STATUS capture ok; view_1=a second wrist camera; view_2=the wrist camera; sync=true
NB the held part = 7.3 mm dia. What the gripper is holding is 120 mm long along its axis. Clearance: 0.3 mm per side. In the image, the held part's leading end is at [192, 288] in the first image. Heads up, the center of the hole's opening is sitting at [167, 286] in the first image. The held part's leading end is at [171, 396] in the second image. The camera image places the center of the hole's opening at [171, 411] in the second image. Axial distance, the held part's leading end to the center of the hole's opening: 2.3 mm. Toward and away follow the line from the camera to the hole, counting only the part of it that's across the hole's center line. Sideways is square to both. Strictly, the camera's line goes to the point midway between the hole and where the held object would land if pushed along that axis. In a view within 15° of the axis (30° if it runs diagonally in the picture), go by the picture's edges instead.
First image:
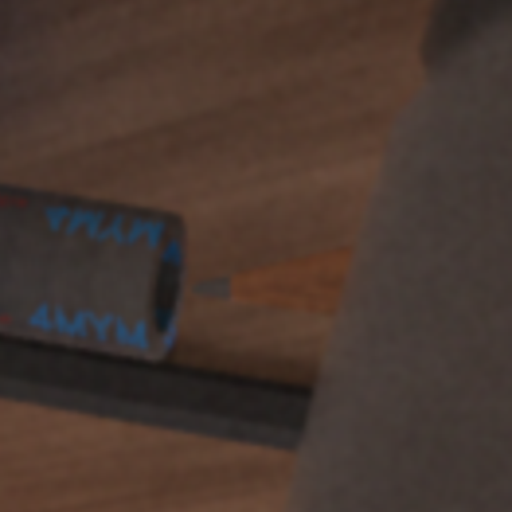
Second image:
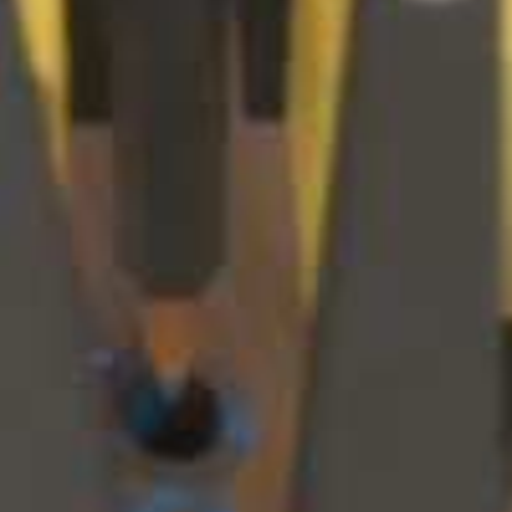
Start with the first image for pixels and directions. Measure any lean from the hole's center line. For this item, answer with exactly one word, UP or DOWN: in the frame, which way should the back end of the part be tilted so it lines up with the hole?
DOWN

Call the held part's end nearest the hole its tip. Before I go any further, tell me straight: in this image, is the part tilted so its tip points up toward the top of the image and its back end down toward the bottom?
No

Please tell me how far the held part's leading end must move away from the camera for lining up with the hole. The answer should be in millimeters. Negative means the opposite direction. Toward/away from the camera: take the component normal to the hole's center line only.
0.7

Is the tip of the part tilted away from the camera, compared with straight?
Yes

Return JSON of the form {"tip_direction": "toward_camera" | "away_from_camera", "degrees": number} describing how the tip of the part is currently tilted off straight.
{"tip_direction": "away_from_camera", "degrees": 10}

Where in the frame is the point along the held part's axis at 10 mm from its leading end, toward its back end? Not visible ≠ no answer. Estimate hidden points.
[306, 284]

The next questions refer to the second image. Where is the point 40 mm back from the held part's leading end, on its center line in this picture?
[170, 5]

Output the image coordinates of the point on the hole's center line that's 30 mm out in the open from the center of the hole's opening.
[289, 148]

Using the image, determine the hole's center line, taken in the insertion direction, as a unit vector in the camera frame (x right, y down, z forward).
[-0.25, 0.75, 0.61]

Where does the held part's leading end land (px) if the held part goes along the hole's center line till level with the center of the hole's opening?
[163, 414]

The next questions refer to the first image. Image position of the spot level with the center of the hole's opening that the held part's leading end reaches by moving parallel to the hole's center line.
[166, 284]
